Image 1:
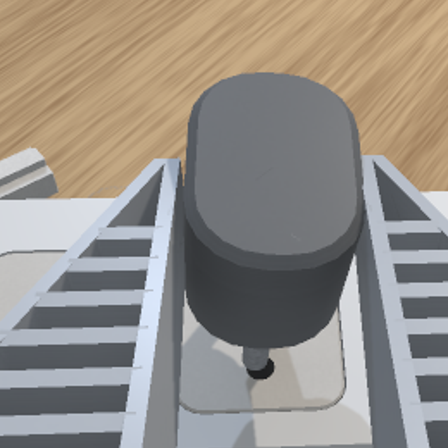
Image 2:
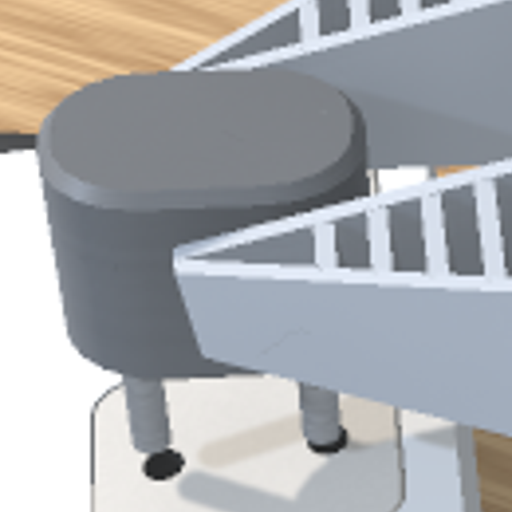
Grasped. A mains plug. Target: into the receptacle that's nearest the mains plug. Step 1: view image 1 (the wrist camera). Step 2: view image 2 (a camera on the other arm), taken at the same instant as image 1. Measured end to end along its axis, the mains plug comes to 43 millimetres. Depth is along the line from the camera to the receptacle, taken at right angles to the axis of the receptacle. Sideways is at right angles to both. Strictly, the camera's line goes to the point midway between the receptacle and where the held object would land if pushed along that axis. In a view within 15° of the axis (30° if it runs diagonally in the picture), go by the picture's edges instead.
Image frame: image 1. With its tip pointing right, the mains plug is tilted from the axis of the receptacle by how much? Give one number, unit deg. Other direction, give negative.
-5

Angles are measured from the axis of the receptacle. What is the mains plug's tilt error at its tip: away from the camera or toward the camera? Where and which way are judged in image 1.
The tip is off by 8° away from the camera.

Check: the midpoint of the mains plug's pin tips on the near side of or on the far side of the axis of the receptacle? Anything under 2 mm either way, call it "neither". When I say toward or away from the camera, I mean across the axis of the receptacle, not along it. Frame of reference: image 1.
neither
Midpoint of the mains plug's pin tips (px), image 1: (254, 309)
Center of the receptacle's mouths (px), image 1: (260, 321)
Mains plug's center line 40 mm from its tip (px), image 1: (274, 168)
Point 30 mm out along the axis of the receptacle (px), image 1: (255, 205)
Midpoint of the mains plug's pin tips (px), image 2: (237, 439)
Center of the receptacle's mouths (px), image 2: (246, 452)
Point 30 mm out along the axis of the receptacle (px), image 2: (184, 263)
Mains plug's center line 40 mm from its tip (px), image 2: (204, 148)
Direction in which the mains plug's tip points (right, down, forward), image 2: [-0.06, 0.70, 0.72]
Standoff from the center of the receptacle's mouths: 3 mm
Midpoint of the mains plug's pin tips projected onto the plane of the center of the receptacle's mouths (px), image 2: (243, 458)
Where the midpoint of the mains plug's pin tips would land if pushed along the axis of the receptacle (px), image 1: (255, 320)

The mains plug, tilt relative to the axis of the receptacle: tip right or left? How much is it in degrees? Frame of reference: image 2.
Left, 9 degrees

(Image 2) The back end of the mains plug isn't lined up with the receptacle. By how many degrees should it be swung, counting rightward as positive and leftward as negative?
-9°
